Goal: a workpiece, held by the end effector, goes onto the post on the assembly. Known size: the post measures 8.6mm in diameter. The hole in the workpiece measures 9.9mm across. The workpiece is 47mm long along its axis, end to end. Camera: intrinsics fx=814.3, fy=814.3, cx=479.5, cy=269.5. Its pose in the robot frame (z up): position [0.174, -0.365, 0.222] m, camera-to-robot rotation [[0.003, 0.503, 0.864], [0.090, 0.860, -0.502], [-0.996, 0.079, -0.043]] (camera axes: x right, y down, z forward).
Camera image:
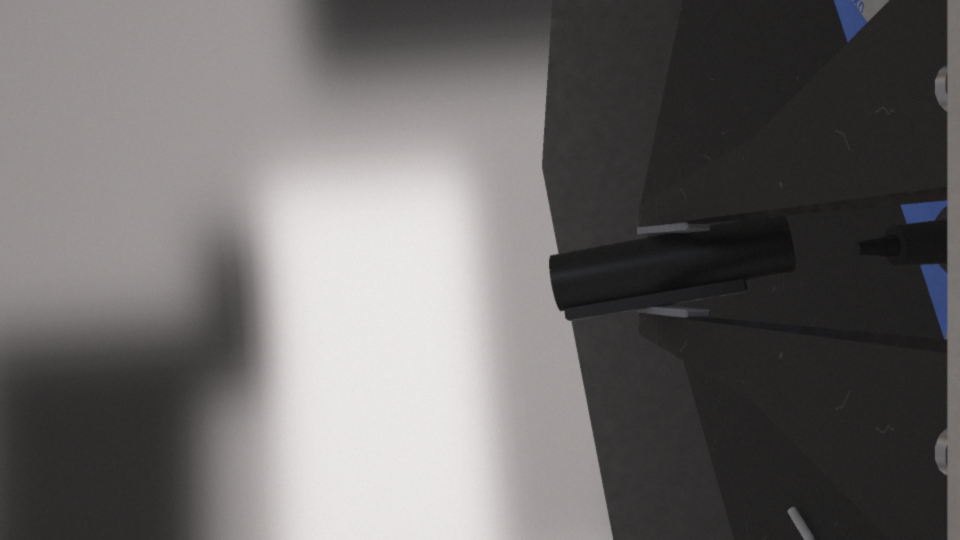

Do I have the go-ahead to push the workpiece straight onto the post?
Not yet. Swing the workpiece's back end 6° toward the top of the picture and 17° to the near side, pivoting on its leading end. Move the workpiece 2 mm toward the bottom of the picture and 6 mm to the near side. Then guide it straight on.

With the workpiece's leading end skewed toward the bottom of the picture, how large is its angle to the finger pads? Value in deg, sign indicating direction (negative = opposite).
-10

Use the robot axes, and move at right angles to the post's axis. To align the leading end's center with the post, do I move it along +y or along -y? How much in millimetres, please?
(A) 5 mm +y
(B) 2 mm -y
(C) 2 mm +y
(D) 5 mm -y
A

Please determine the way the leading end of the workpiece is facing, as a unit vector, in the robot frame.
[-0.31, 0.06, -0.95]

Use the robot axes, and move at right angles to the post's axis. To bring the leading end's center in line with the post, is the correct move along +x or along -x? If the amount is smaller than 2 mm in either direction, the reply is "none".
-x

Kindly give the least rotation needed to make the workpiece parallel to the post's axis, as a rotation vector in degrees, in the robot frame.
[-4, -18, 0]
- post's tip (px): (856, 248)
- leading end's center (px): (789, 241)
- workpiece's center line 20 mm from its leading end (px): (686, 260)
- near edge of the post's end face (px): (860, 248)
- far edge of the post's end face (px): (853, 248)
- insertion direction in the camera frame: [1.00, -0.08, 0.04]
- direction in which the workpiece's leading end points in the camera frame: [0.95, -0.18, -0.25]
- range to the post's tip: 17.1 cm
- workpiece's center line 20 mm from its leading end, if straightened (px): (689, 249)
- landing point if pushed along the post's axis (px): (840, 237)
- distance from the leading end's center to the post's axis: 7 mm
